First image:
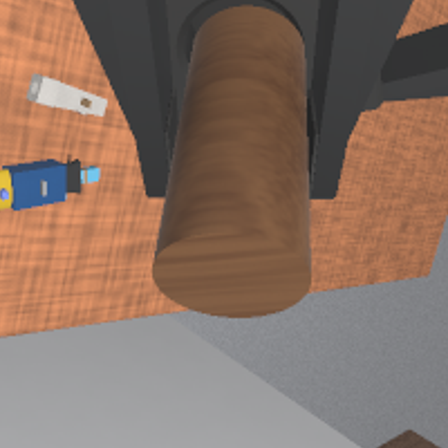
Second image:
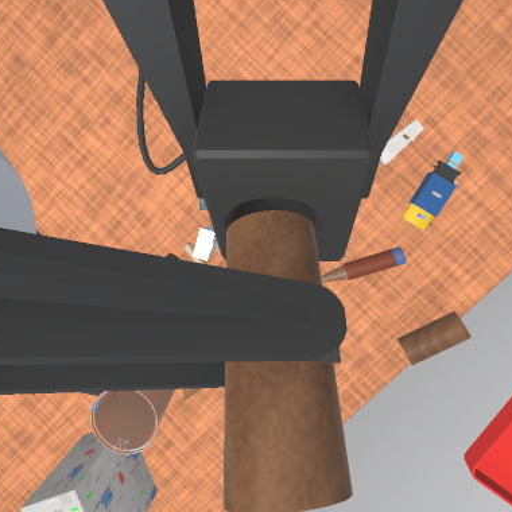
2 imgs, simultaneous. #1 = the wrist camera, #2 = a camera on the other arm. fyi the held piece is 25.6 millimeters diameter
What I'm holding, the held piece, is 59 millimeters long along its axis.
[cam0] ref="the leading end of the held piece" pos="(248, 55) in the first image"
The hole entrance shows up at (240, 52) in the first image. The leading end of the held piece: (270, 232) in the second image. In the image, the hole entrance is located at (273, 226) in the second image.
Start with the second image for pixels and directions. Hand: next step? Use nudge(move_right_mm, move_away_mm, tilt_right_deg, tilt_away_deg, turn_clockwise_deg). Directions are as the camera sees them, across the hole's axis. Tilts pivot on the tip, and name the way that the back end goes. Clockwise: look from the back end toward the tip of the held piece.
nudge(0.9, 2.1, -5, -4, 0)
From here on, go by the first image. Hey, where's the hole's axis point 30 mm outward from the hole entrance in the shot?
(239, 133)
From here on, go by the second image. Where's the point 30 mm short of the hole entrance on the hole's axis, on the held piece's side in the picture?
(271, 328)
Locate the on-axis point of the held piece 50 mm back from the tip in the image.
(284, 443)
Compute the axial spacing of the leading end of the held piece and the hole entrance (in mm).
3.4 mm
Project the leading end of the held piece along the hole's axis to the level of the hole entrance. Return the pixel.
(270, 222)
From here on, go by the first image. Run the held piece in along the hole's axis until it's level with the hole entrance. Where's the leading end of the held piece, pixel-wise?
(248, 47)
